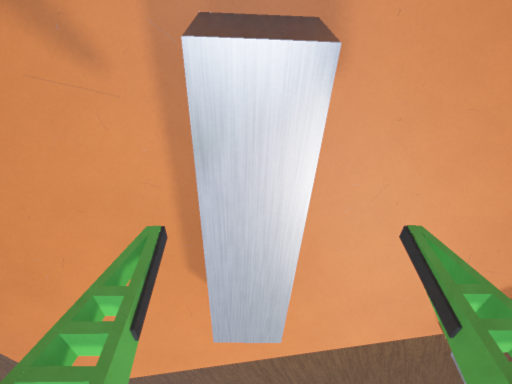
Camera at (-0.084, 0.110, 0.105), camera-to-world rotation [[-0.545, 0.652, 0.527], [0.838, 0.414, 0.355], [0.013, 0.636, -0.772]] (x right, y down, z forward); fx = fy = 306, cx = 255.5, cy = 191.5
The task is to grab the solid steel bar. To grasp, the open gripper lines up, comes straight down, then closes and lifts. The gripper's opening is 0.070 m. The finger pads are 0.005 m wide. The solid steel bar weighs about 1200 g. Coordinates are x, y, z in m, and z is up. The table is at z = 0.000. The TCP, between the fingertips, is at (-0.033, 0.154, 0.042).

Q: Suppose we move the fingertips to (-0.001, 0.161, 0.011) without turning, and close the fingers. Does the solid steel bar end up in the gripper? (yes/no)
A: yes

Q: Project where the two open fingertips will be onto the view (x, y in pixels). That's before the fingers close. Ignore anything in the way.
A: (169, 227) and (328, 227)
